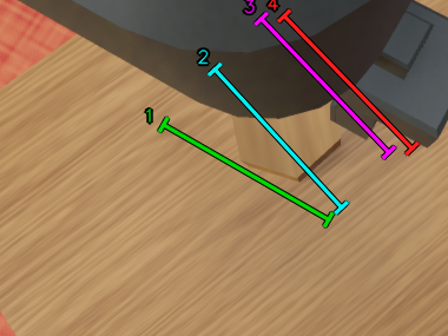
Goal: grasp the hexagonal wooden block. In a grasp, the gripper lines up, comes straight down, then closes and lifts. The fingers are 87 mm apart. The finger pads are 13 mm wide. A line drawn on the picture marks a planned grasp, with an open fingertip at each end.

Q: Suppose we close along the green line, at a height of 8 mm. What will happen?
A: A finger catches its edge, and pushes it aside.
